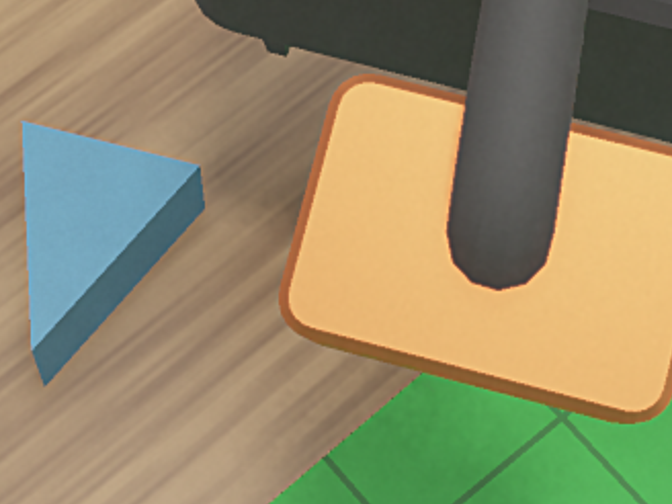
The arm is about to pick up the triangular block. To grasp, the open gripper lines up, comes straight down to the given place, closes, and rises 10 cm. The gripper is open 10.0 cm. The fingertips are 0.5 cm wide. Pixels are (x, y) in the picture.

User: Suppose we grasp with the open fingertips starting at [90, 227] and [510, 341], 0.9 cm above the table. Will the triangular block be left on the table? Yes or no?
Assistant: Yes
